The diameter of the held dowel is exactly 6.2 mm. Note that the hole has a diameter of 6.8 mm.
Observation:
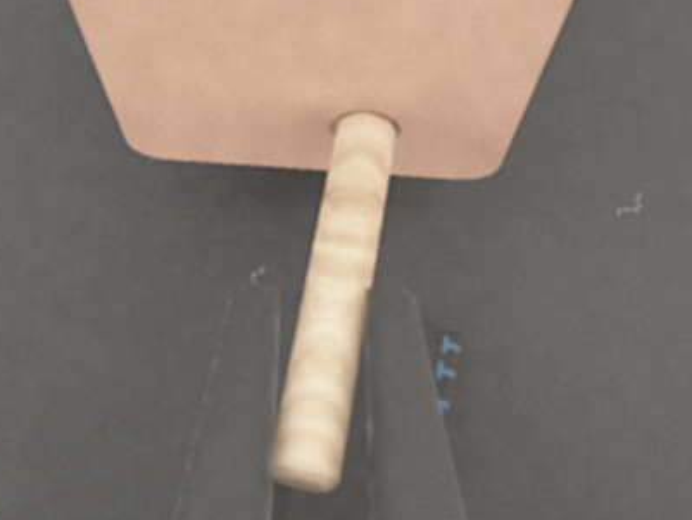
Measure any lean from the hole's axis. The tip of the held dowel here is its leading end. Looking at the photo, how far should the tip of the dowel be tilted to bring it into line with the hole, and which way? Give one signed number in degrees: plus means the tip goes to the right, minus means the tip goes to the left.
-6°
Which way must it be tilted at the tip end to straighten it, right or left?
left
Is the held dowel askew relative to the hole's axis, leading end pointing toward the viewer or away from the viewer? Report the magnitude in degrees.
3° away
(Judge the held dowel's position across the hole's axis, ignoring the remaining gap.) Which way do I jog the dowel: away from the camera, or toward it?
away
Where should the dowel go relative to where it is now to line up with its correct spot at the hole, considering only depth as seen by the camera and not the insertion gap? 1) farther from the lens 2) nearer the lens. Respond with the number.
1
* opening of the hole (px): [364, 129]
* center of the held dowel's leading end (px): [367, 125]
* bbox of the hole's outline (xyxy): [334, 113, 395, 144]
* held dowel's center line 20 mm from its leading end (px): [336, 297]
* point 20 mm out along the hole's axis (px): [355, 302]
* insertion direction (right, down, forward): [0.08, -0.88, 0.46]
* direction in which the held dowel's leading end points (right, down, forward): [0.19, -0.84, 0.50]
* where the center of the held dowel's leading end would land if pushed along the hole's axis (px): [367, 118]
